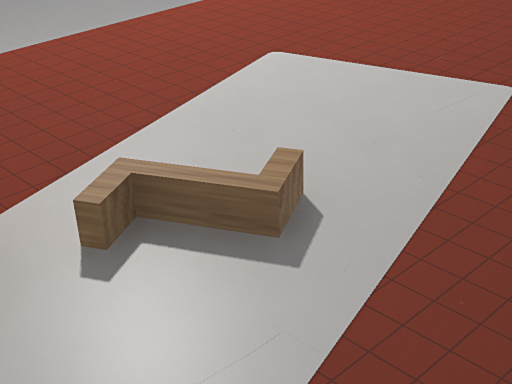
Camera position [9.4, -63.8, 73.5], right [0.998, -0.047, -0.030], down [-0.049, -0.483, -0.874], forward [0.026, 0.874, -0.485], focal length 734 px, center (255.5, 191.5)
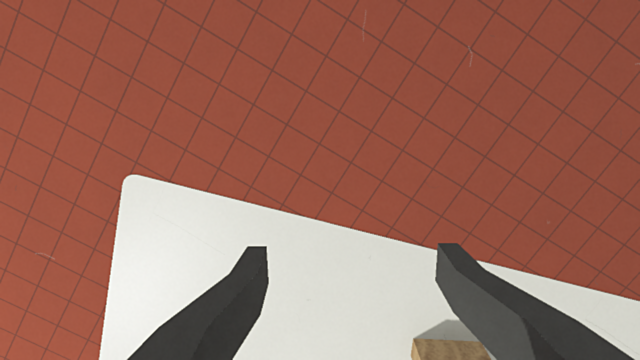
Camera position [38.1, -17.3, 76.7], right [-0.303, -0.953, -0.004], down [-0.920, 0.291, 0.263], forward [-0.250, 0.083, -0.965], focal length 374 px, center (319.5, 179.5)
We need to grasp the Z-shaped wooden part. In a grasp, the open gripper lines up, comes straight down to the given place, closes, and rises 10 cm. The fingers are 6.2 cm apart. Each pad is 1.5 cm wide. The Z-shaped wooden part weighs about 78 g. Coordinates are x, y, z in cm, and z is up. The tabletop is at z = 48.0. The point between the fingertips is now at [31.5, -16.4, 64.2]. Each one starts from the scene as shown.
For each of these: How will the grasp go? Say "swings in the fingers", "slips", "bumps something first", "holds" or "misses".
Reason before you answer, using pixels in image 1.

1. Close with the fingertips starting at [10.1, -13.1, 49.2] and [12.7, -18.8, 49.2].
Open fingertips: [243, 148] and [283, 181]
Their height above the table: 1.2 cm
Way in: a finger hits the Z-shaped wooden part at [298, 155].
Answer: bumps something first

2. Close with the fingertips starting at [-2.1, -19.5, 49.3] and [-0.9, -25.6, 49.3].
Open fingertips: [68, 196] and [70, 243]
Their height above the table: 1.3 cm
Way in: clear.
The fingers overlap it by 2.1 cm from their tips.
They meet a corner or a slope.
That's too steep for friction to hold.
Answer: slips

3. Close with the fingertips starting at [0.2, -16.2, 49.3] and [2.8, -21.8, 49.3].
Open fingertips: [108, 172] and [137, 210]
Their height above the table: 1.3 cm
Way in: clear.
The fingers overlap it by 2.1 cm from their tips.
Width at the pads: 3.3 cm
Once gripped, the pads press on it about 20° from head-on.
Weight: about 78 g
Center of mass: [196, 196], 5.0 cm horizontally from the middle of where it's gripped
The pads can hold that.
Answer: holds
